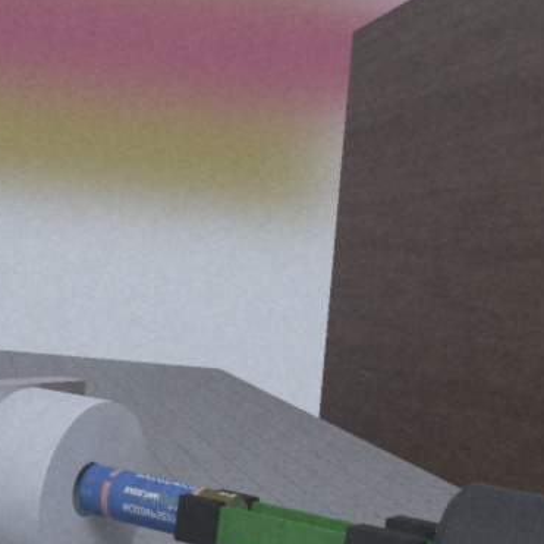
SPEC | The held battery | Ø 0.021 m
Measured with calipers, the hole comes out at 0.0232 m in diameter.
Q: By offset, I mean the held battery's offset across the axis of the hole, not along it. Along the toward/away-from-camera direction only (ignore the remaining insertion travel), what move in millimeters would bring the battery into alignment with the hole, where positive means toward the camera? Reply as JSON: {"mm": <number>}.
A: {"mm": 2.9}
